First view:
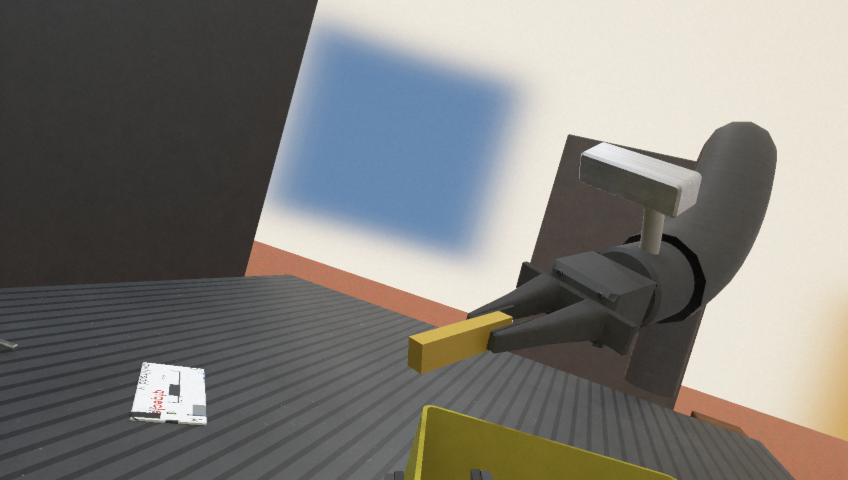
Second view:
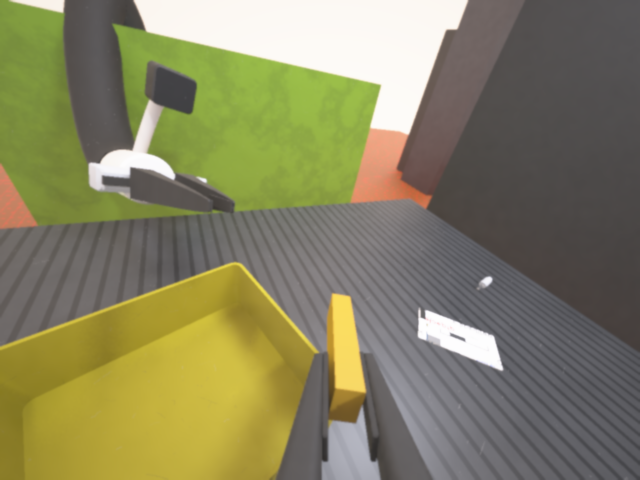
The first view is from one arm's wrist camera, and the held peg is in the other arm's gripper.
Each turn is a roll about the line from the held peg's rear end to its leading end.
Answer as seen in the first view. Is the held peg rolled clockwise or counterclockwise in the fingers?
counterclockwise
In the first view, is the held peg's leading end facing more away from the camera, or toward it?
toward
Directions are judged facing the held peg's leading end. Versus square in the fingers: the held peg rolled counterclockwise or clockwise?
counterclockwise
